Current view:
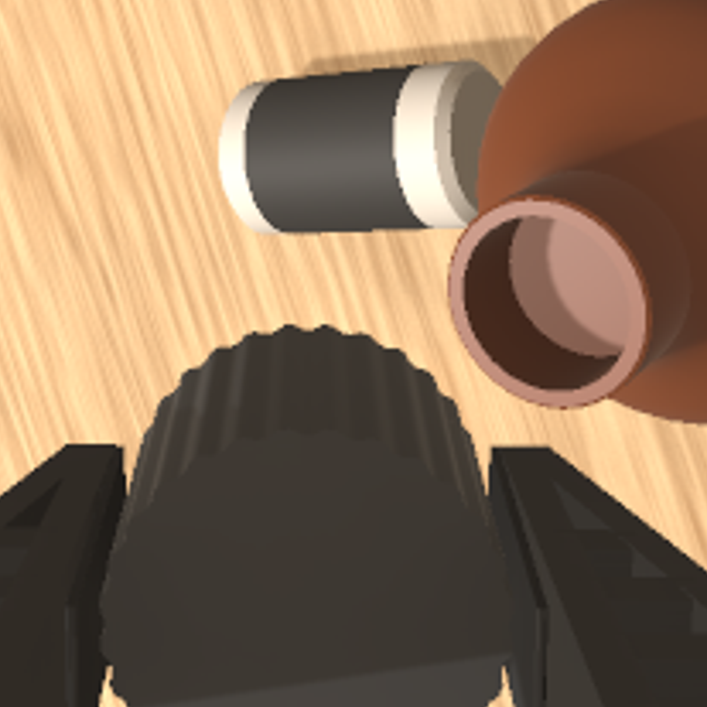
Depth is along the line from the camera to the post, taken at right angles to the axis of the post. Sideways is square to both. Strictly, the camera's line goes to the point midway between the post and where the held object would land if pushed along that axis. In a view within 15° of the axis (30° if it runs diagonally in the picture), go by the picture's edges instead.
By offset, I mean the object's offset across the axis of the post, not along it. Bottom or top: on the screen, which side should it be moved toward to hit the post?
top

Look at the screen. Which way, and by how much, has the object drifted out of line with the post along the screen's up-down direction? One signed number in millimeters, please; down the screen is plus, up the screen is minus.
+1.6 mm

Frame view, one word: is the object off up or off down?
down

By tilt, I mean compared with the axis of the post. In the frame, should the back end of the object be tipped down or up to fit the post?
up

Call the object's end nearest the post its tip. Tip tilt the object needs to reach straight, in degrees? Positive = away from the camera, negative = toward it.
-26.6°

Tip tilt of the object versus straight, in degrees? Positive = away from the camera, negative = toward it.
+26.6°

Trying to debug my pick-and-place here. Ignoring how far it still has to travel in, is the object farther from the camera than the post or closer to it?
Farther
